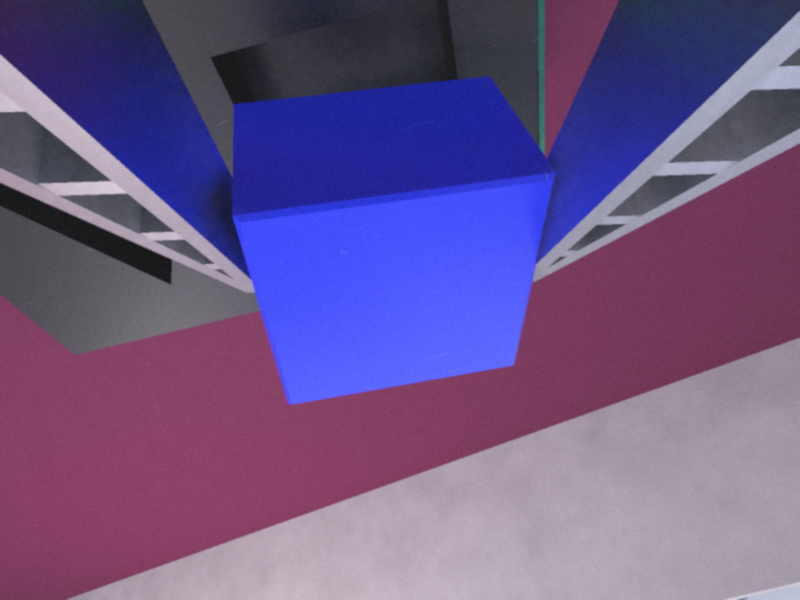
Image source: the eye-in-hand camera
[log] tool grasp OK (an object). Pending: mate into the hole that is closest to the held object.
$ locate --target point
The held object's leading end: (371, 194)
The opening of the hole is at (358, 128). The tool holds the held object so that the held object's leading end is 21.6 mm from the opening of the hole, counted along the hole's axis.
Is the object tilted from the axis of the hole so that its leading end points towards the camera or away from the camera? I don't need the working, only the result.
away
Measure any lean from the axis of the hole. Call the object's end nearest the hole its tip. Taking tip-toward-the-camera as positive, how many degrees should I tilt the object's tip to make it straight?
3 degrees
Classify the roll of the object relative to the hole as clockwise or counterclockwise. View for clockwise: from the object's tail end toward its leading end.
clockwise
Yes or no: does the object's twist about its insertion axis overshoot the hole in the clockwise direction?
Yes
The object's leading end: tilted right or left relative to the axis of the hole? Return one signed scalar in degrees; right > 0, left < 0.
-4
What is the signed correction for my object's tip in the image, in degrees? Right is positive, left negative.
4°
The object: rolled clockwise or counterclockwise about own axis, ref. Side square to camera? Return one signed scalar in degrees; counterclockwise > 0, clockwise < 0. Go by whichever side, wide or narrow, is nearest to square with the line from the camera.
-10
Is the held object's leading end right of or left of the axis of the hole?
right
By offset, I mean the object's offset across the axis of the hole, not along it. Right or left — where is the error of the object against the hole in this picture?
Right
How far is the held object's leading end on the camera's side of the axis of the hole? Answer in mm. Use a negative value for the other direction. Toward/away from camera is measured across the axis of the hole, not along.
-5.2
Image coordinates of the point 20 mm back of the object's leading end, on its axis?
(385, 244)
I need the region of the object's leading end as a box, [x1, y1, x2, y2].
[239, 78, 484, 285]
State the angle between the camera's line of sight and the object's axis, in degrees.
36
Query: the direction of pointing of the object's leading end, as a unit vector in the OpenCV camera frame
[-0.20, -0.71, 0.68]
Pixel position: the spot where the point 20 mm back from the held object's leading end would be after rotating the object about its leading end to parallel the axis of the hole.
(380, 249)
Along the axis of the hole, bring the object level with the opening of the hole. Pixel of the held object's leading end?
(363, 144)
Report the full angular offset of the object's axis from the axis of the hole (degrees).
5
